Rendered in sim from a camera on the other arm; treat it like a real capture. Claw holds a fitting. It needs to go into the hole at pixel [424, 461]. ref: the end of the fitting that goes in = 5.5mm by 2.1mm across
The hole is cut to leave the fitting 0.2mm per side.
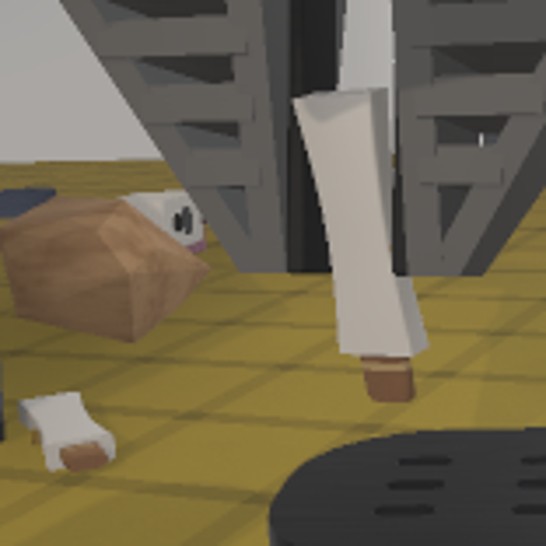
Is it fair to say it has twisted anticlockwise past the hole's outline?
No

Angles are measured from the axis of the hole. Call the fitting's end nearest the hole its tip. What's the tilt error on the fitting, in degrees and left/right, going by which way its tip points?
6° right

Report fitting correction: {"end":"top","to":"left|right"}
{"end":"top","to":"right"}

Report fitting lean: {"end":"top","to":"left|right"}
{"end":"top","to":"left"}

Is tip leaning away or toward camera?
away

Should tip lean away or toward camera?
toward

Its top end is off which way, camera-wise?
Toward the camera.

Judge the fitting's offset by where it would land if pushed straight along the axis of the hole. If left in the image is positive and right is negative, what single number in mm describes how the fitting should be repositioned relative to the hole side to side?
-2.8 mm
